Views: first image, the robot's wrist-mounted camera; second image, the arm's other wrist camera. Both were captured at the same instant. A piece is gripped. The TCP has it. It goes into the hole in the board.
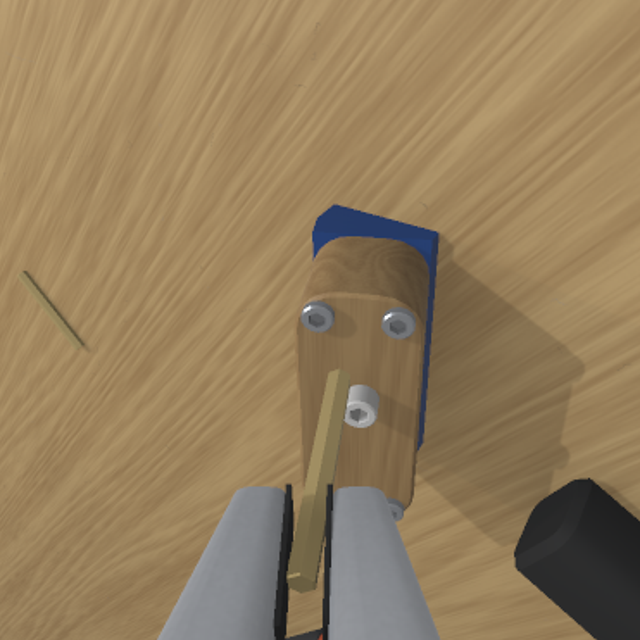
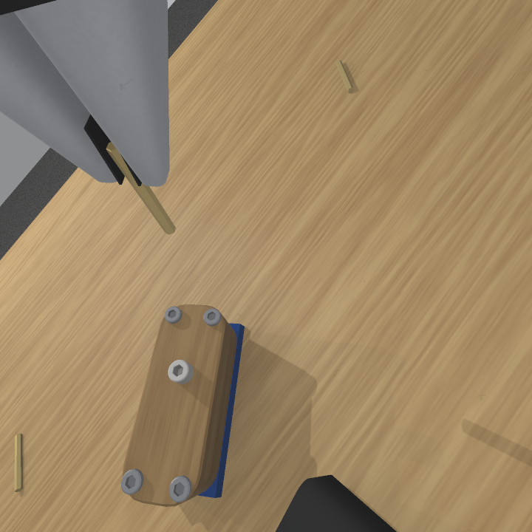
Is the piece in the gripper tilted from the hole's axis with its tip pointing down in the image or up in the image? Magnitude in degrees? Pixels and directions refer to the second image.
0°
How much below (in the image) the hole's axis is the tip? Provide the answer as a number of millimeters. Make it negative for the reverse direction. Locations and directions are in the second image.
-39
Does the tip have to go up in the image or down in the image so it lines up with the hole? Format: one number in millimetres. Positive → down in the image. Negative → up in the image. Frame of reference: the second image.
39
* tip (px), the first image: (339, 377)
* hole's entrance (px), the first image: (358, 415)
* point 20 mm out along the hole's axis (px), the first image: (346, 488)
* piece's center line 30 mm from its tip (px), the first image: (307, 548)
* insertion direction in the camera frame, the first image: [0.13, -0.53, 0.84]
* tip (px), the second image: (170, 230)
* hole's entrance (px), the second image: (177, 370)
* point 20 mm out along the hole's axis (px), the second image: (153, 358)
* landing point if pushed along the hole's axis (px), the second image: (201, 273)
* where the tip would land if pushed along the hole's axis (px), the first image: (364, 264)
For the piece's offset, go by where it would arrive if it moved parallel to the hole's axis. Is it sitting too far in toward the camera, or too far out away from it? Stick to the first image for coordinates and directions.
Too far in toward the camera
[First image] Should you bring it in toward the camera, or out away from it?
Out away from it
